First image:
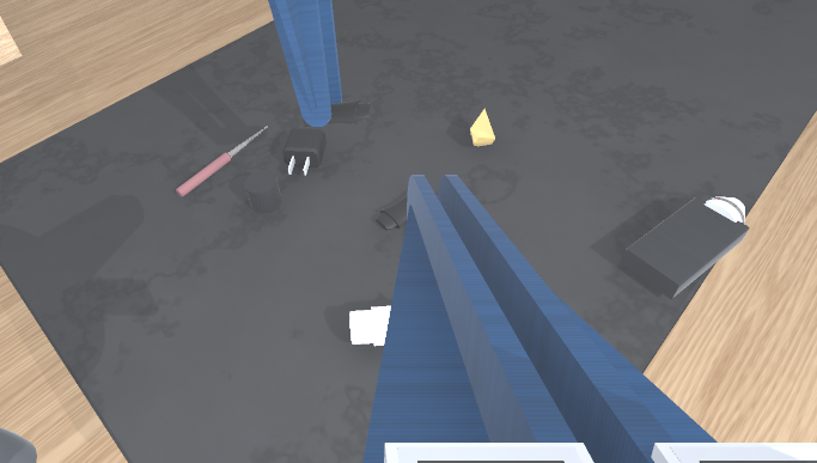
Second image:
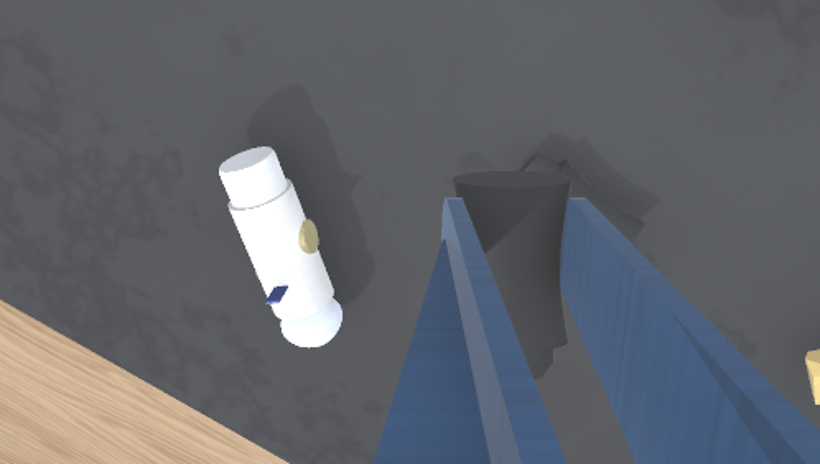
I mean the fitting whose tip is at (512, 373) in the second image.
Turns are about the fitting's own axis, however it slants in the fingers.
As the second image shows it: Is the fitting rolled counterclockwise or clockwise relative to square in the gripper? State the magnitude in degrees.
Clockwise, 13°

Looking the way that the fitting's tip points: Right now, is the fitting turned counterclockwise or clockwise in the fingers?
Clockwise

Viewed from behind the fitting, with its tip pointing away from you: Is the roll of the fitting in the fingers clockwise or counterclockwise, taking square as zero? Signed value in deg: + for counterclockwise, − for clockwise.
-13

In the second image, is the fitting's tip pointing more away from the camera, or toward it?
Away

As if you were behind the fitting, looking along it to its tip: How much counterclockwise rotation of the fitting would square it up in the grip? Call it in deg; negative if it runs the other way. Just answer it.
13
